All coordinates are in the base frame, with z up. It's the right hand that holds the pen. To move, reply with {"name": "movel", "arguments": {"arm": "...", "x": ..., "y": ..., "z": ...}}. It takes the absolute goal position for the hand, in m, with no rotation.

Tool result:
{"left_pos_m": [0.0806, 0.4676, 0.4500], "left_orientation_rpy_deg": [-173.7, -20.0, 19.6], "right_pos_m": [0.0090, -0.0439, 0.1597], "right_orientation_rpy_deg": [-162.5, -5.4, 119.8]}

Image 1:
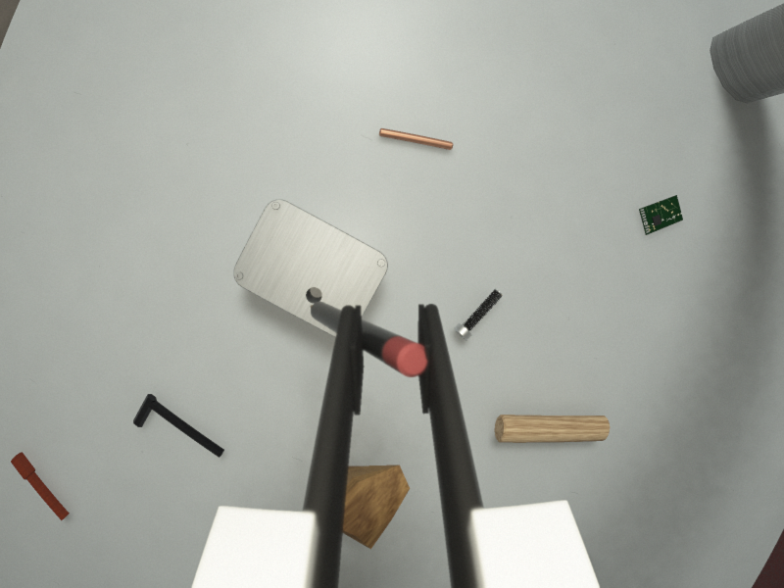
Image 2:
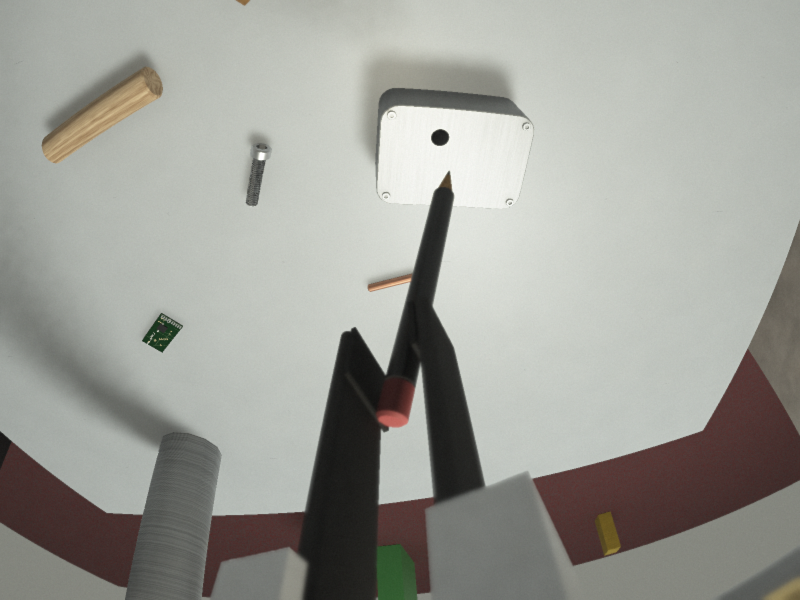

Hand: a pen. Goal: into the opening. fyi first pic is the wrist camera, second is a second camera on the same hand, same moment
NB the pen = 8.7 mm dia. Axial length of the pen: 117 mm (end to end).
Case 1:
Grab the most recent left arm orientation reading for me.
[-173.7, -20.0, 19.6]
